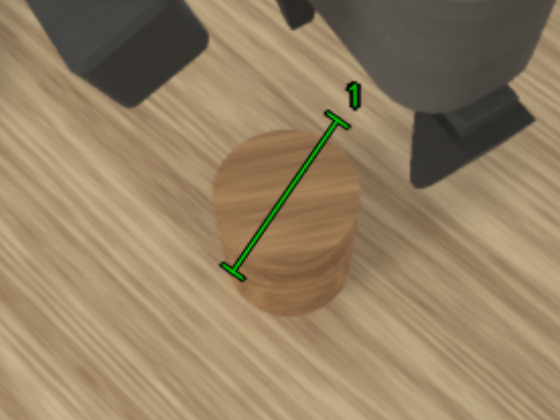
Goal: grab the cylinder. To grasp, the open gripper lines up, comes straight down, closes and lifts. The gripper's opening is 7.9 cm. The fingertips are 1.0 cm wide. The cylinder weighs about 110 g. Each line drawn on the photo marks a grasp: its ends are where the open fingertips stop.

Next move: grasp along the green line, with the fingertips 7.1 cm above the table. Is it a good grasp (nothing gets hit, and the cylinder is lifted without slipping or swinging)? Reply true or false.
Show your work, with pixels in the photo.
Open fingertips: (232, 271) and (337, 120)
Way in: clear.
Between the pads: nothing. They close 0.4 cm short of it.
Answer: false
